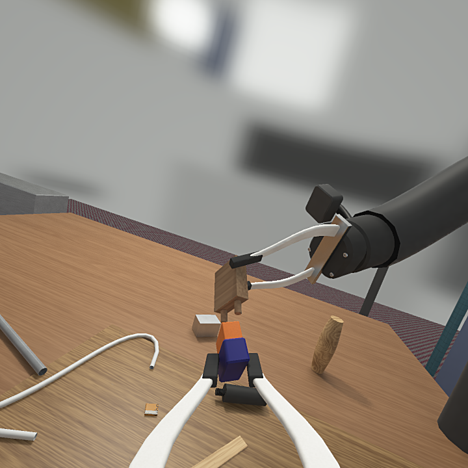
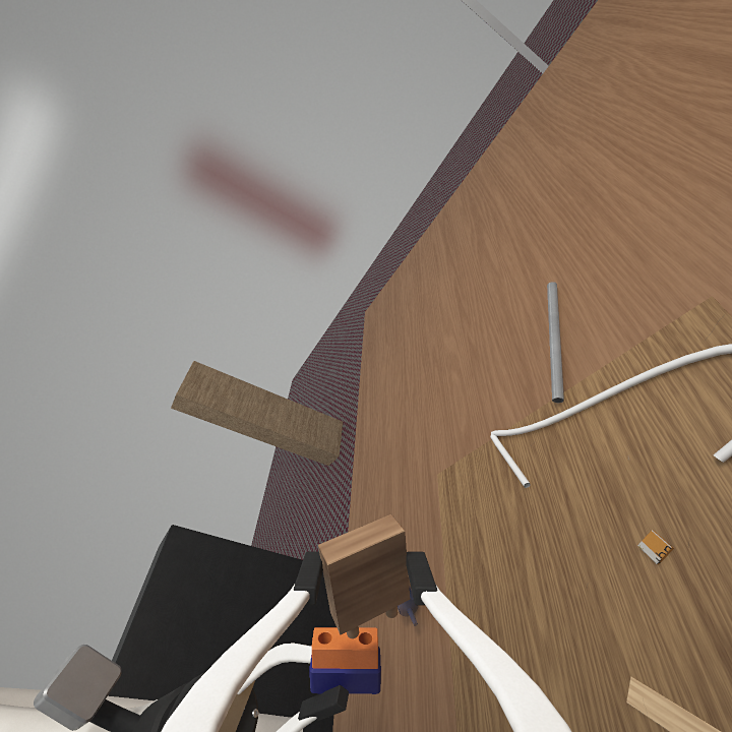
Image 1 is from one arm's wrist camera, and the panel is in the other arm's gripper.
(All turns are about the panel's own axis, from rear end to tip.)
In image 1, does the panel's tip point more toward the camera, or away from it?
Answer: toward
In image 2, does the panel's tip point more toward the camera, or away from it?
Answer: away
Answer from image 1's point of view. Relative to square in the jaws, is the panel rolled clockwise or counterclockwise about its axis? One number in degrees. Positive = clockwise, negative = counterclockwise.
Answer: 25
